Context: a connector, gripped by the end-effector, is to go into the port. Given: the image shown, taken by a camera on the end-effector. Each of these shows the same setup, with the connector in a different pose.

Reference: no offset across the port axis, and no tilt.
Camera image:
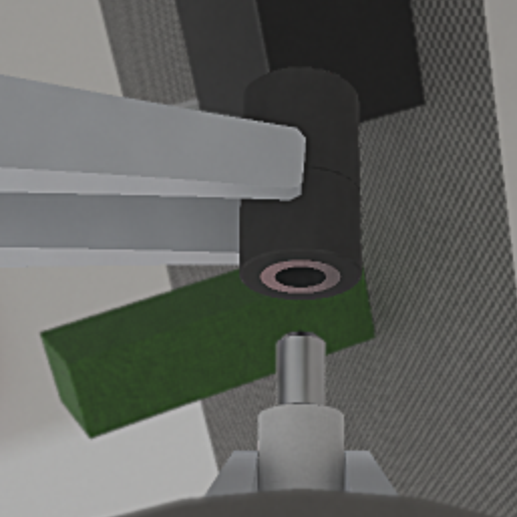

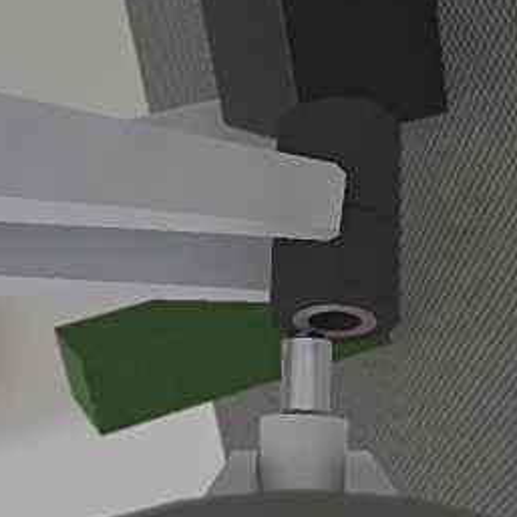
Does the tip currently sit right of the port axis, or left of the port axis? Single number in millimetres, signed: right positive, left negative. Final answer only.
-4.3
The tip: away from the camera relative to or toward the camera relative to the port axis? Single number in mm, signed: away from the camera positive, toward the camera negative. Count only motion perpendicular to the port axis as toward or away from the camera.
4.5
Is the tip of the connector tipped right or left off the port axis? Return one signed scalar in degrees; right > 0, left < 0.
1
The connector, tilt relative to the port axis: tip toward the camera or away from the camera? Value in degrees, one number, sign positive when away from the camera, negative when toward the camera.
-11

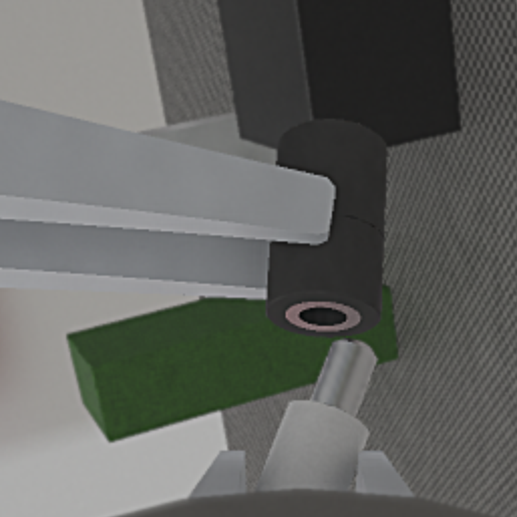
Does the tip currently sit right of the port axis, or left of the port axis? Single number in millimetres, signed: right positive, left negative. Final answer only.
6.1
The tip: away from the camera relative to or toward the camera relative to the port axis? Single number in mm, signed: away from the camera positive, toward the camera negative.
-11.0
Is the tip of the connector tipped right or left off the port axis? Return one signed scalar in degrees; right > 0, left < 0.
17
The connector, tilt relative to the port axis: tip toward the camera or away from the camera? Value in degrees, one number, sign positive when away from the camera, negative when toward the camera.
2

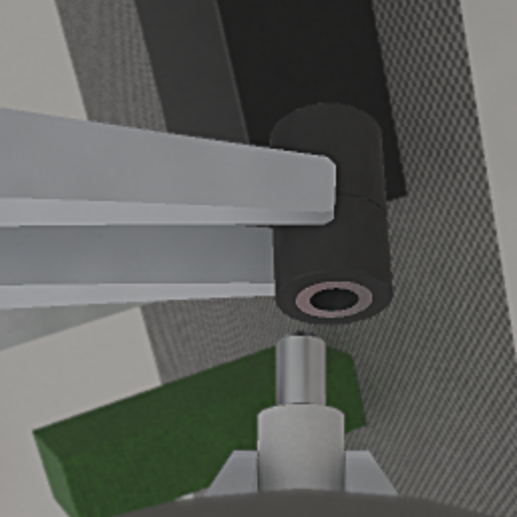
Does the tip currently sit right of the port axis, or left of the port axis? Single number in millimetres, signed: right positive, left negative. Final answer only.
-6.1
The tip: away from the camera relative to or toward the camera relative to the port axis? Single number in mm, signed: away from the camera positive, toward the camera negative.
-7.0
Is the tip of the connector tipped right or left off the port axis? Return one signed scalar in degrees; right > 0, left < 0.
2
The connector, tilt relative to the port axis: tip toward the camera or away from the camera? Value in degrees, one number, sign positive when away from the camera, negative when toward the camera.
-5

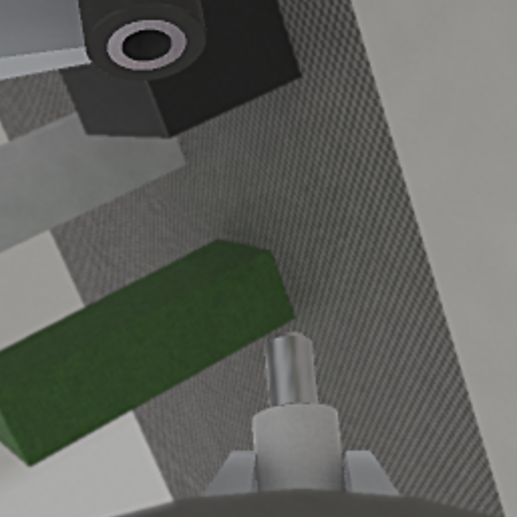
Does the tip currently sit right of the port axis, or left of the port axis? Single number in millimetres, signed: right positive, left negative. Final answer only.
14.3
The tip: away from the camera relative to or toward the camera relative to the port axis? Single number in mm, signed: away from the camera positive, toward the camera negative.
9.3
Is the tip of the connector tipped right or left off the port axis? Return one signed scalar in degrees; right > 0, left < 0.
6
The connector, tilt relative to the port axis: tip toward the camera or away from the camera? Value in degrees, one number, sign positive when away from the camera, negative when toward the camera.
1

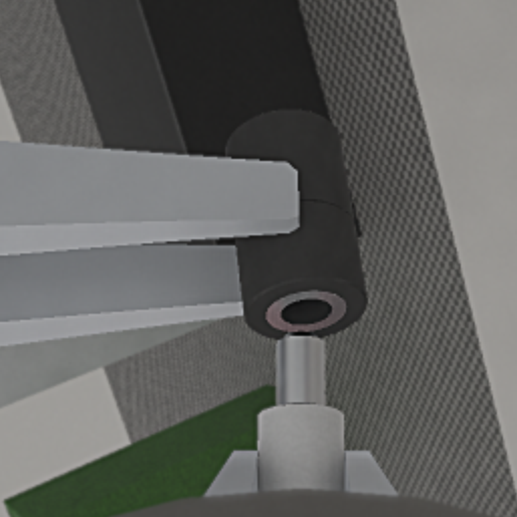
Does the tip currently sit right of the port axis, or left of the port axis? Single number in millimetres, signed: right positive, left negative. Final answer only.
-1.5
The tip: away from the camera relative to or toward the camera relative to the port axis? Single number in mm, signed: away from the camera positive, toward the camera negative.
1.5
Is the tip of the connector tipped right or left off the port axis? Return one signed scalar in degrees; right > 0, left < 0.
7
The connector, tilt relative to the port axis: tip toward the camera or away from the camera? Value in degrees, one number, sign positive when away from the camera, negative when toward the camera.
-7
